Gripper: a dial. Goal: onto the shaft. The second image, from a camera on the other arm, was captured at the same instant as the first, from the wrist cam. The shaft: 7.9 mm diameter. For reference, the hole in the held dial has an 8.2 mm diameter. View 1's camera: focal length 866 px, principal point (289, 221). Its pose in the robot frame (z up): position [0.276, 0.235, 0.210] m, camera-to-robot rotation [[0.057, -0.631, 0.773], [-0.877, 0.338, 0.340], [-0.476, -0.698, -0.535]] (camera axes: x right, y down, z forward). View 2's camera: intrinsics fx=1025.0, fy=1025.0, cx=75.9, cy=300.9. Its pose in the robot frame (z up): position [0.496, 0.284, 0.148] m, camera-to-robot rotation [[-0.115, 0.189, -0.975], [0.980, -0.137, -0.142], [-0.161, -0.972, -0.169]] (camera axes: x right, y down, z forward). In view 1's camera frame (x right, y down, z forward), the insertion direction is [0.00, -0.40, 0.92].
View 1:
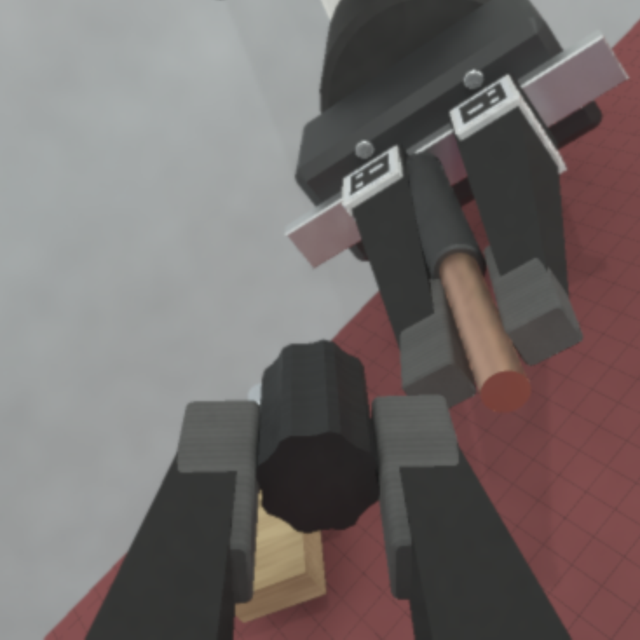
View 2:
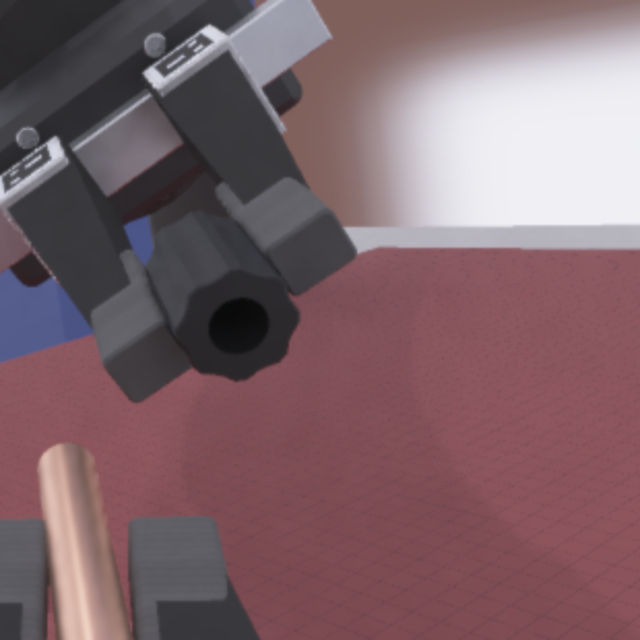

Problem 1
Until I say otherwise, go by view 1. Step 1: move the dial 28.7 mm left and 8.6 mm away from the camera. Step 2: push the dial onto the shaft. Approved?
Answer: No. That move goes the wrong way. Shift the dial 28.7 mm right and 8.6 mm away from the camera. Then push it straight on.
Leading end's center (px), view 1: (314, 384)
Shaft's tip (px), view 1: (505, 391)
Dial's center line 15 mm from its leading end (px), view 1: (316, 443)
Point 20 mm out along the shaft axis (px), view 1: (538, 478)
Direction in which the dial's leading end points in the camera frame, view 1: [0.01, -0.37, 0.93]
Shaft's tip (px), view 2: (66, 468)
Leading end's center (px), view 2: (238, 326)
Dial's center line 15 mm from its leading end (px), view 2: (212, 283)
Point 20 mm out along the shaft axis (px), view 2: (55, 401)
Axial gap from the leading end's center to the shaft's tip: 0.8 mm
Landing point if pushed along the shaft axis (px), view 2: (240, 328)
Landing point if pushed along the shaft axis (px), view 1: (314, 381)
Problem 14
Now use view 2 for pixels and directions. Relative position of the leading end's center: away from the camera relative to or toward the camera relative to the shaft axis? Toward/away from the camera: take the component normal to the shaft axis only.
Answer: Toward
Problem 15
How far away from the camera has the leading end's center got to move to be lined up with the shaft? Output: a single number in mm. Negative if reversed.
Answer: 11.2
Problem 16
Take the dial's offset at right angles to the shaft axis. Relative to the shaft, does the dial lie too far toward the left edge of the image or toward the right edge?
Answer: It lies too far toward the right edge.
